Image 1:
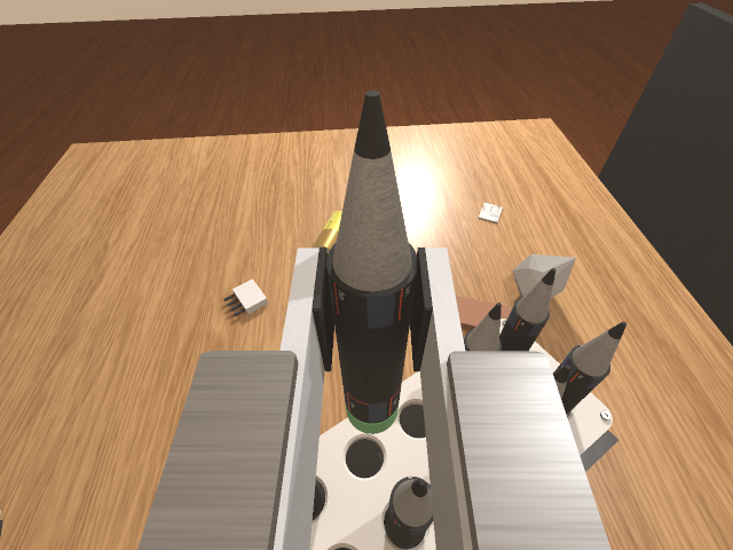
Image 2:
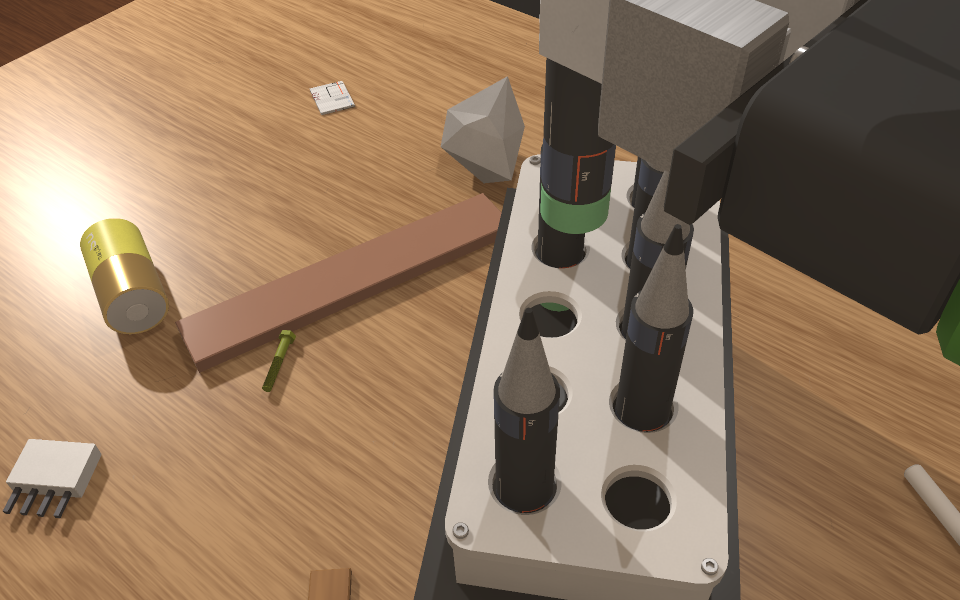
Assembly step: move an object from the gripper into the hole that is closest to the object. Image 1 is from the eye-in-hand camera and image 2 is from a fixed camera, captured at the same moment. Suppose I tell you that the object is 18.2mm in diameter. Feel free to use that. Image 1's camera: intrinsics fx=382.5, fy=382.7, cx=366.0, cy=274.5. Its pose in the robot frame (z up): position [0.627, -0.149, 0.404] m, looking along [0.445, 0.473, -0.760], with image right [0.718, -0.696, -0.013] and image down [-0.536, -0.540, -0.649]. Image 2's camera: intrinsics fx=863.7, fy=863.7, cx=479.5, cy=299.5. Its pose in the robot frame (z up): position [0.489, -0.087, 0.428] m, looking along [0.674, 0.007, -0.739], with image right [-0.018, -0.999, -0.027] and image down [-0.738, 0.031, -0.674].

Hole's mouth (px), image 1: [364, 456]
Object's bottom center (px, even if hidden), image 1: [372, 408]
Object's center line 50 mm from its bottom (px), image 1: [372, 332]
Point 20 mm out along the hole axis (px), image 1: [363, 444]
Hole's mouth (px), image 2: [538, 391]
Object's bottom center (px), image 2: [574, 213]
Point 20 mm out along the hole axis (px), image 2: [540, 354]
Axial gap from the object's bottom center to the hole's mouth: 83 mm
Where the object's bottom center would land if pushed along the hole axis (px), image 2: [561, 394]
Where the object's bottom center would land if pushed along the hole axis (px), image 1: [372, 469]
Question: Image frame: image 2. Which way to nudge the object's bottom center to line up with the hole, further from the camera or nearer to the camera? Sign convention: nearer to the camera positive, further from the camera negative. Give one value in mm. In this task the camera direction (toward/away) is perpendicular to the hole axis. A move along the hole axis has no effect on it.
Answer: -1
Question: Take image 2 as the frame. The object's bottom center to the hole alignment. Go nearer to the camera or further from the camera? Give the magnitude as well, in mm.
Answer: Further, 1 mm
